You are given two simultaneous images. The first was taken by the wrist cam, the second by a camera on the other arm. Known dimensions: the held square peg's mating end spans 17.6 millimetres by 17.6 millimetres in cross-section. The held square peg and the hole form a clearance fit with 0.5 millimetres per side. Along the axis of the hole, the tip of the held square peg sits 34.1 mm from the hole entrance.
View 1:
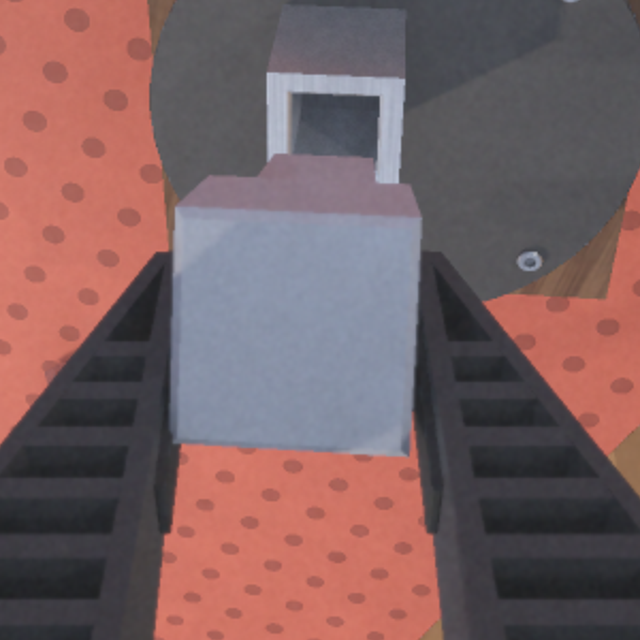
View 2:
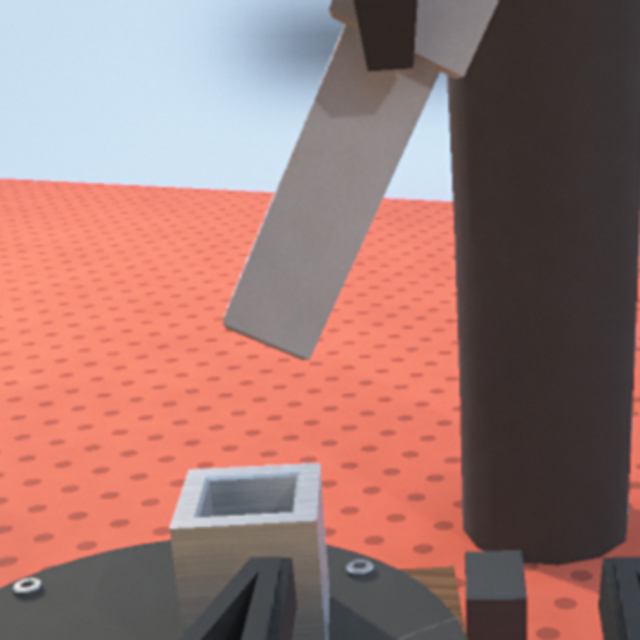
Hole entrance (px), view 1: [334, 134]
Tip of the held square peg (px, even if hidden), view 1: [322, 203]
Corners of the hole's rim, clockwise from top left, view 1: [290, 94], [380, 98], [376, 173], [290, 168]
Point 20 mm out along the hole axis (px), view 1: [327, 188]
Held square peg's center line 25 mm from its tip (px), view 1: [316, 228]
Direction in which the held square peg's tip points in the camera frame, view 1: [0.06, -0.10, 0.99]
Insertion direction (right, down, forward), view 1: [0.09, -0.54, 0.84]
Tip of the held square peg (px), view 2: [267, 332]
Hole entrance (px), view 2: [249, 493]
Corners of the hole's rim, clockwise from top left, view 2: [209, 477], [296, 473], [292, 510], [198, 516]
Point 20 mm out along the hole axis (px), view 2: [240, 402]
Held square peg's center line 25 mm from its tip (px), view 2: [318, 215]
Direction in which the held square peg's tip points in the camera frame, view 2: [-0.43, 0.84, 0.34]
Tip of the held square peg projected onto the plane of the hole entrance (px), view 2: [281, 491]
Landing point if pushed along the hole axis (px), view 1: [333, 108]
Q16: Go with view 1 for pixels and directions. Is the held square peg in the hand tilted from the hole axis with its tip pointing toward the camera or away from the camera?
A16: Away
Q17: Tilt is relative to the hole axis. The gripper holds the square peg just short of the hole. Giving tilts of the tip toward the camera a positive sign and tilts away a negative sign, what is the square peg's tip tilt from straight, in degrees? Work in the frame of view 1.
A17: -27°
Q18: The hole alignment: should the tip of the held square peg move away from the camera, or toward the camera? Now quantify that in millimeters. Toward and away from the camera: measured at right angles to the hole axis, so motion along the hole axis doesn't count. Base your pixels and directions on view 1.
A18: Away, 6.4 mm
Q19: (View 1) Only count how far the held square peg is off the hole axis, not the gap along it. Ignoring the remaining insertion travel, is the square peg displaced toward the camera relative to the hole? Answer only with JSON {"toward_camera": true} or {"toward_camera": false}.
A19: {"toward_camera": true}
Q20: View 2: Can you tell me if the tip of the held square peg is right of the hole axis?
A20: Yes
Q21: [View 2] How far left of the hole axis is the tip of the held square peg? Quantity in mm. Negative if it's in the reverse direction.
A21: -6.5
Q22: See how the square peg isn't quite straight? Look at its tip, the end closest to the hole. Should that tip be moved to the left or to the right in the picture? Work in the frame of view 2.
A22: Right
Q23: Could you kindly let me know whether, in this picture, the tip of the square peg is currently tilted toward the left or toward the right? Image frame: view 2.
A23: The tip is tilted toward the left.
